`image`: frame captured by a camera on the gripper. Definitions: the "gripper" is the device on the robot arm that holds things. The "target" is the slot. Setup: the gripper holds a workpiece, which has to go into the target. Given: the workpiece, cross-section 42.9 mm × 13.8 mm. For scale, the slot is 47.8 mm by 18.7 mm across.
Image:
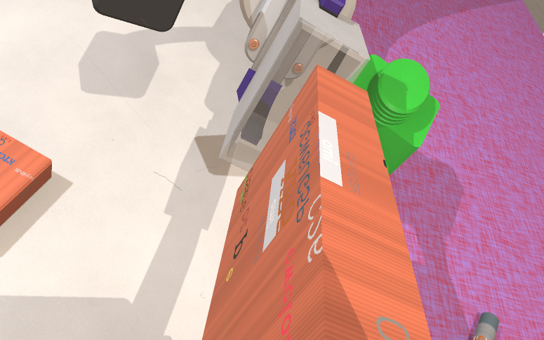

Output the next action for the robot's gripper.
Shift the workpiece 3.0 mm to the left. Then push it straight in.

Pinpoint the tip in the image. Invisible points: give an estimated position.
(297, 142)

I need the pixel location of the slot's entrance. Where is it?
(288, 113)

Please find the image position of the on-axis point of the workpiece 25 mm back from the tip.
(293, 207)

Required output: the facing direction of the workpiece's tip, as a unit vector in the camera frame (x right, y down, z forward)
[0.05, -0.51, 0.86]

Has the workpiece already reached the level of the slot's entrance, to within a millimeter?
no

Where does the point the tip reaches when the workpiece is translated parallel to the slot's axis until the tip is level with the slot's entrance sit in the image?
(298, 110)

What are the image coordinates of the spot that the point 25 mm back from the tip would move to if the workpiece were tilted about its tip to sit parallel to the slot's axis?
(293, 207)

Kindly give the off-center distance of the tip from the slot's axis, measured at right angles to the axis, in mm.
3.2
